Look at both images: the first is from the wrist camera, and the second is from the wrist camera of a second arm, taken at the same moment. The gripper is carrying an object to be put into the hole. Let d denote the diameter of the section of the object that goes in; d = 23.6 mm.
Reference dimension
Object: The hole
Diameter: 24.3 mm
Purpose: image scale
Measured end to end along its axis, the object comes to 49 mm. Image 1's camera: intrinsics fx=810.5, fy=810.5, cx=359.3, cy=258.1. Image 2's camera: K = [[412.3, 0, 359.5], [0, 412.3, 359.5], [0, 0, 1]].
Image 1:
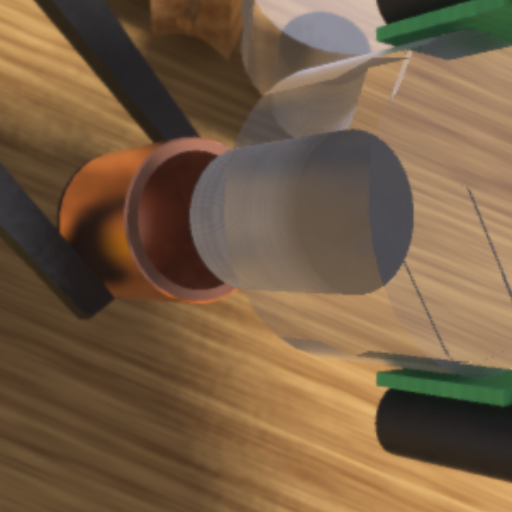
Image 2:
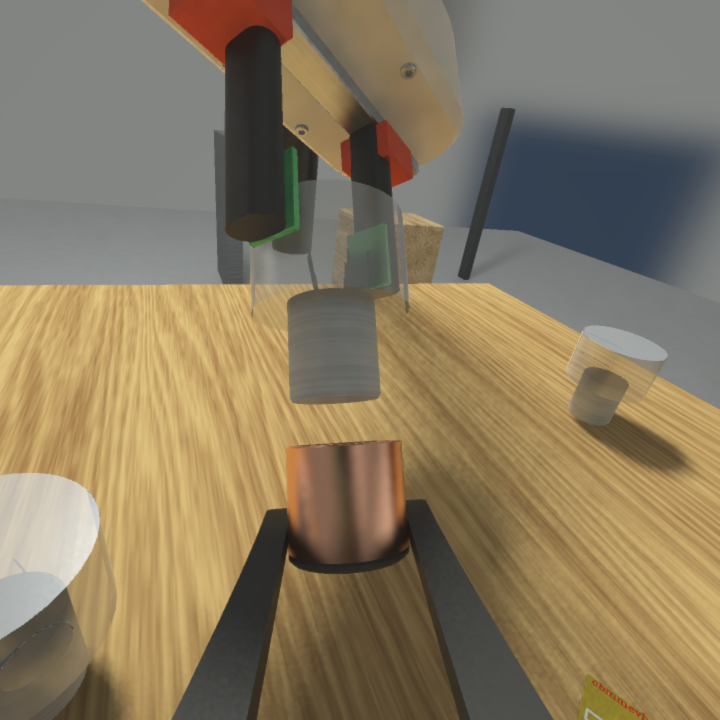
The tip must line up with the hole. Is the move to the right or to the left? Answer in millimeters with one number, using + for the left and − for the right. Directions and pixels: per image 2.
-1.5
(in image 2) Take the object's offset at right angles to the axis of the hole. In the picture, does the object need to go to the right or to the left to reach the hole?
It needs to go to the right.
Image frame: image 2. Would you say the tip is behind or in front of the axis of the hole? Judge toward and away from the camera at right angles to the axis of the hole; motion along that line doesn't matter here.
behind
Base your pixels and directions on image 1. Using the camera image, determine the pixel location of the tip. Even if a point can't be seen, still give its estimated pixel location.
[248, 218]
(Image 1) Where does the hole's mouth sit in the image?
[201, 220]
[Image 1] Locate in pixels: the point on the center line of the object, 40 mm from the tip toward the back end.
[433, 208]
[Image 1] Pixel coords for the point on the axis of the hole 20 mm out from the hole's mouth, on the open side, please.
[273, 216]
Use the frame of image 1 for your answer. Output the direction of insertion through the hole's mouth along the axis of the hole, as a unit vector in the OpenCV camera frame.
[-0.70, 0.00, 0.72]
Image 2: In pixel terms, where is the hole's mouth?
[343, 443]
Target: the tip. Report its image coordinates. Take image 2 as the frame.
[335, 400]
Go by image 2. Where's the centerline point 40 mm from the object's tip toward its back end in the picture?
[328, 255]
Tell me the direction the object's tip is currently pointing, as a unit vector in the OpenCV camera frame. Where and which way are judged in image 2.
[0.06, 0.98, -0.18]
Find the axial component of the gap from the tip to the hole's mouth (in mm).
10.9 mm
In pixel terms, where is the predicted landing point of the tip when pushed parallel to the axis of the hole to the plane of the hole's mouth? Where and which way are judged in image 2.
[337, 443]
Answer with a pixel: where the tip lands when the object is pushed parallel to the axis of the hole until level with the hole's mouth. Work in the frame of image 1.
[210, 221]
